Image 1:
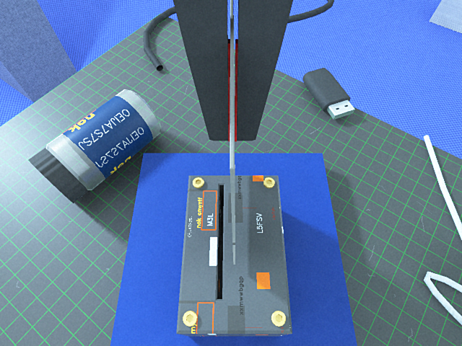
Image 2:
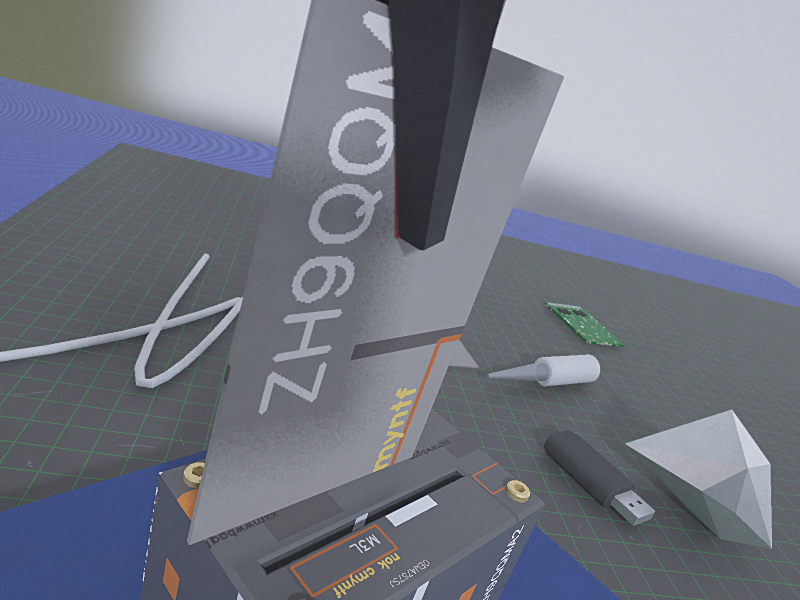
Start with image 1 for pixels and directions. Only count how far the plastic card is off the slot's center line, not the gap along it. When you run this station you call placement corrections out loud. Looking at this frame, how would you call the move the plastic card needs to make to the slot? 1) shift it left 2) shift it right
1
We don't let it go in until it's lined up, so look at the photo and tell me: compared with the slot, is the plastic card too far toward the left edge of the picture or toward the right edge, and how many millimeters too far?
Toward the right edge, 6.8 mm
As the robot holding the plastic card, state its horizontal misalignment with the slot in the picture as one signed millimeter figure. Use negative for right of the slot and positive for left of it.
-6.8 mm
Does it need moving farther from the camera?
No.
